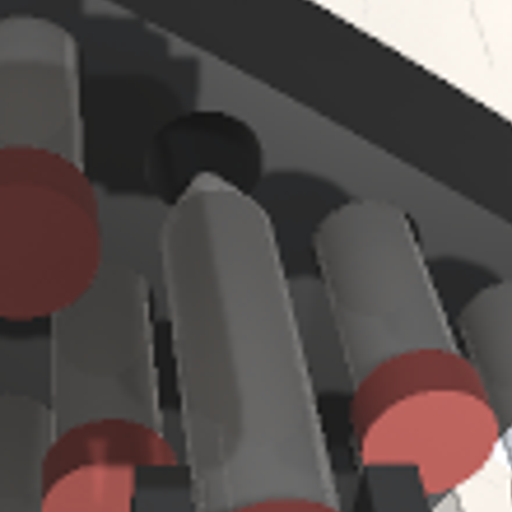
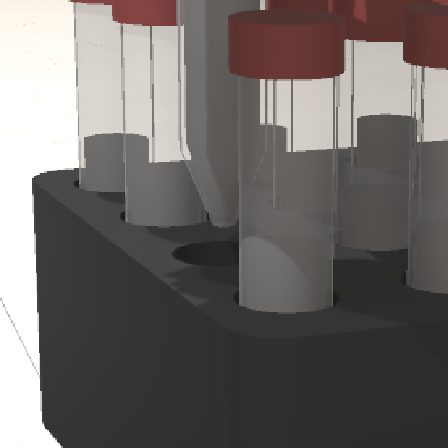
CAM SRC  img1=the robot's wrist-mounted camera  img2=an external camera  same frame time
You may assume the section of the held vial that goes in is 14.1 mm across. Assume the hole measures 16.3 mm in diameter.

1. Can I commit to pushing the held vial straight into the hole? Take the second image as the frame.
Yes. It's lined up and straight, so guide it straight in.
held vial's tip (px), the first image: (205, 184)
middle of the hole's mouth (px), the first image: (204, 163)
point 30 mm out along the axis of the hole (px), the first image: (229, 292)
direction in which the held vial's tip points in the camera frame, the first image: [0.00, -0.63, 0.78]
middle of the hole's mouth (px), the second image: (221, 253)
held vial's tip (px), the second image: (223, 224)
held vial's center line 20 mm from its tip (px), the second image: (223, 102)
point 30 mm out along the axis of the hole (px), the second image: (219, 69)
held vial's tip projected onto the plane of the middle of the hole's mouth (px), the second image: (224, 253)
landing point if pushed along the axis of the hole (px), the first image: (202, 165)
